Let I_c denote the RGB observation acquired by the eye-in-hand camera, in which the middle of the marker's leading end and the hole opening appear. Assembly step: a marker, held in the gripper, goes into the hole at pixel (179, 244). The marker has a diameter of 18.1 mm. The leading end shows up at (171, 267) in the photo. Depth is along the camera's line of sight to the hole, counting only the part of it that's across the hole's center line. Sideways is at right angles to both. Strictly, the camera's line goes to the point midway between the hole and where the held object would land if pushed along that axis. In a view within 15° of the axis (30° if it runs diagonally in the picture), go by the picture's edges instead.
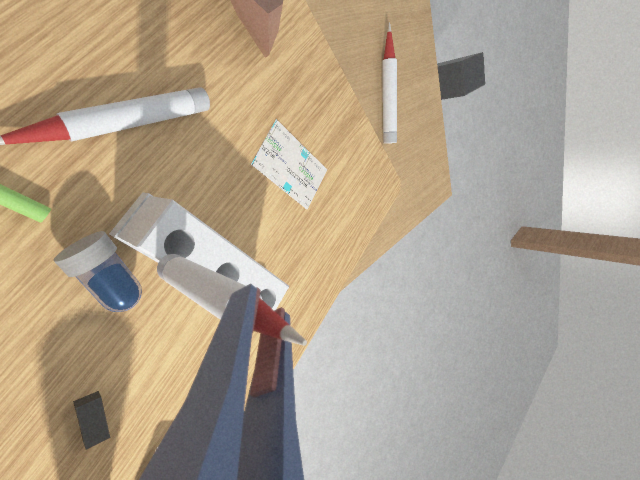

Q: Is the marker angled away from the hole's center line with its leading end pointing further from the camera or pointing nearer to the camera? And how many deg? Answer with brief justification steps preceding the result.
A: If it were straight, the marker would be seen about 23° from end-on
It's seen about 20° from end-on
Its tail end leans 23 - 20 = 3° nearer to the camera, so its leading end points further from the camera
So: 3° further
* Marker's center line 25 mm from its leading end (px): (184, 274)
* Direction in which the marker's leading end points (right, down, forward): [-0.64, -0.11, 0.76]
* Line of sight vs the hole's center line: 23°
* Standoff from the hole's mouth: 3.5 mm
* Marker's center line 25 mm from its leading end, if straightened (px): (186, 275)
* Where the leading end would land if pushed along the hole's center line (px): (169, 266)
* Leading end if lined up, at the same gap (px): (181, 245)
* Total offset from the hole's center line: 15.7 mm
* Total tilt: 4°
